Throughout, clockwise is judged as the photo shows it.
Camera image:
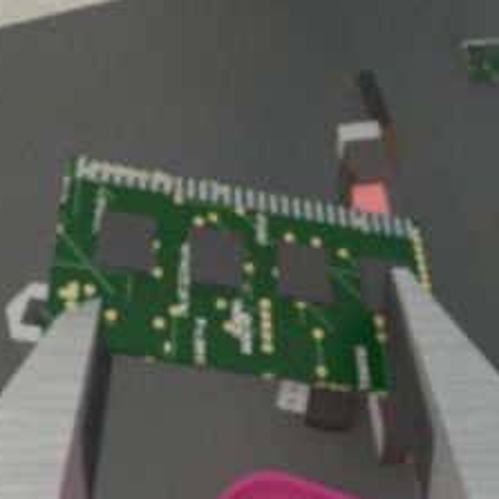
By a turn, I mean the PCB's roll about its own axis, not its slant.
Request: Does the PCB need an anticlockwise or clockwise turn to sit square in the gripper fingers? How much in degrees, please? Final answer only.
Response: Anticlockwise, 17.4°
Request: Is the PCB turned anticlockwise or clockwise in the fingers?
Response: Clockwise
